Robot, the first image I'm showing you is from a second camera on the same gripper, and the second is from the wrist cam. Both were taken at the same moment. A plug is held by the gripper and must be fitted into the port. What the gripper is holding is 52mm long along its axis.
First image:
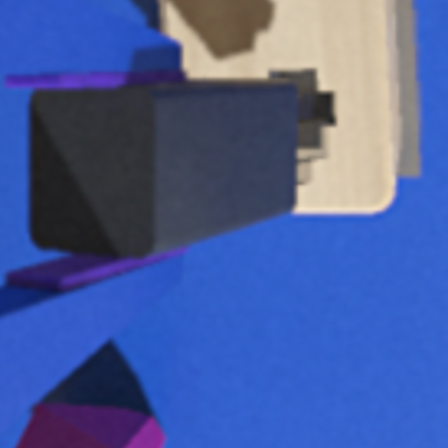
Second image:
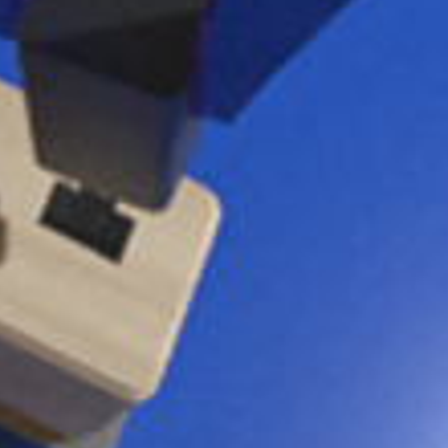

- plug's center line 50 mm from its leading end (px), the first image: x=102, y=168
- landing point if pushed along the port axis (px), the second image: x=86, y=213
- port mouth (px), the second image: x=87, y=221
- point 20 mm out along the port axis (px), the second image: x=141, y=163
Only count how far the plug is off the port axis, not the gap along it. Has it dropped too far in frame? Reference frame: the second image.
No
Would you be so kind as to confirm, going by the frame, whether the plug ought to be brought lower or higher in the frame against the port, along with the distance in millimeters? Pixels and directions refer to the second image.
Lower, 1.1 mm
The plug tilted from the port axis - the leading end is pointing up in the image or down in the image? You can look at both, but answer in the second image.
up
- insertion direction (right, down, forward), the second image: [-0.34, 0.44, 0.83]
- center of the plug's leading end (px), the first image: x=289, y=136
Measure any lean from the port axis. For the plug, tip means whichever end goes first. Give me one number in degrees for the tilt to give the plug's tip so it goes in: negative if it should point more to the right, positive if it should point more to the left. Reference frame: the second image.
+19.5°
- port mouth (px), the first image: x=295, y=109
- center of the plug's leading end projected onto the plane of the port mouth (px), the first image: x=301, y=105
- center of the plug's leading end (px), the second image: x=120, y=175
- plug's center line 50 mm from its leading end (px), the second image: x=120, y=17
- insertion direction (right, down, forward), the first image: [0.23, -0.27, 0.93]
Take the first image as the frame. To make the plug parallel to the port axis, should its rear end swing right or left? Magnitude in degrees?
right, 18.1°
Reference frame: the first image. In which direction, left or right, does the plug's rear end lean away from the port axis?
left
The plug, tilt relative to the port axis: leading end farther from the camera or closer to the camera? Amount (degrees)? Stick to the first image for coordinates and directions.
farther, 9.7°
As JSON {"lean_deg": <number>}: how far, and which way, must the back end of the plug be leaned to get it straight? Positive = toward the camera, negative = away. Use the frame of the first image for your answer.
{"lean_deg": -9.7}
